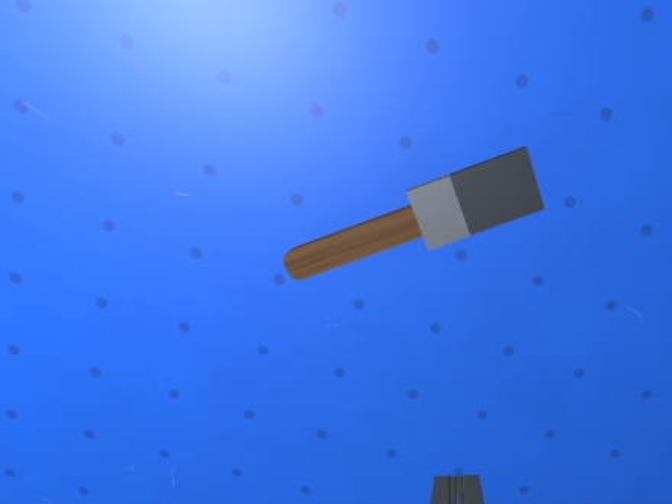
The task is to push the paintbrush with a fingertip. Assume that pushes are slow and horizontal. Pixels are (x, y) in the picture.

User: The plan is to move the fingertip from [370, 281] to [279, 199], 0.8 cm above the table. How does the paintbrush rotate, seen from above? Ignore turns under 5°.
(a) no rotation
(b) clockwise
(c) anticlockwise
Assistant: b
